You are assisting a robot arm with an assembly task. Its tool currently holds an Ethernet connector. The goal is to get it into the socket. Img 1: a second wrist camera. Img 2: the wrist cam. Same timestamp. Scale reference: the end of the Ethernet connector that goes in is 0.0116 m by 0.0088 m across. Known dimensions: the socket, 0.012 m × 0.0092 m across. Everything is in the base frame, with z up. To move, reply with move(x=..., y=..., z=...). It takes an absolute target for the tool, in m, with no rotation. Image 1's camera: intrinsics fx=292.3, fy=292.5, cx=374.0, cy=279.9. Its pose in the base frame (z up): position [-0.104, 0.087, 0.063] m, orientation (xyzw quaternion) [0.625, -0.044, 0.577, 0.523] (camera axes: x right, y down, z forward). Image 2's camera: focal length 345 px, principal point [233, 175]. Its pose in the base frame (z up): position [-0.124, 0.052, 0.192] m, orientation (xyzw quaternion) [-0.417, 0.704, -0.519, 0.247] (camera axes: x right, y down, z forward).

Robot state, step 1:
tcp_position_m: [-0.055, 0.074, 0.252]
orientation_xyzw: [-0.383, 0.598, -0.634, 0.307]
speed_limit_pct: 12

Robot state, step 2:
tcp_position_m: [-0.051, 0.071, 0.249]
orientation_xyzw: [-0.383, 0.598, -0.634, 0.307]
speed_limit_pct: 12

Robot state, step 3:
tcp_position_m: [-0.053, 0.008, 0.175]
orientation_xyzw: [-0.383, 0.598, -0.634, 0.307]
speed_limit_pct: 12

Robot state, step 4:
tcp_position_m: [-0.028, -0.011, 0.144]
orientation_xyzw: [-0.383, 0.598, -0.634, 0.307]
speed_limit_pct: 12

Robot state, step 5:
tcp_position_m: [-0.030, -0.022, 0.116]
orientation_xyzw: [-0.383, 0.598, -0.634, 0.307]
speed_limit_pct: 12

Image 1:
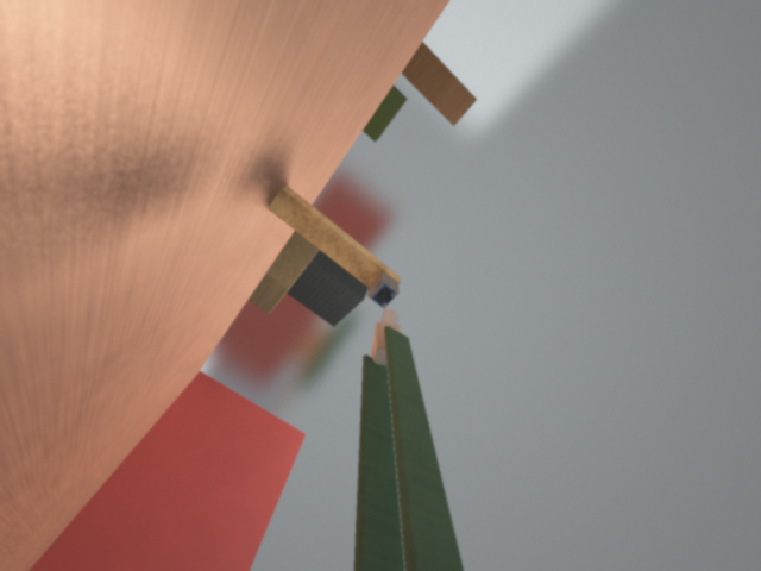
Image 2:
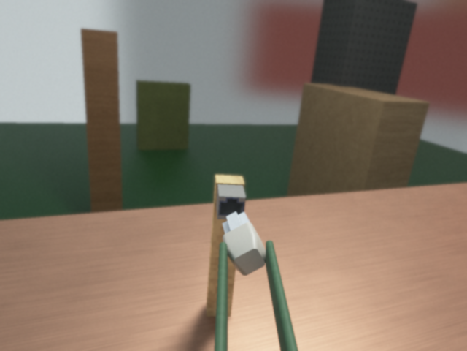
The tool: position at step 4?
[-0.028, -0.011, 0.144]
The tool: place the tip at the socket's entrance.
move(x=-0.009, y=-0.033, z=0.112)
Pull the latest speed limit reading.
12%
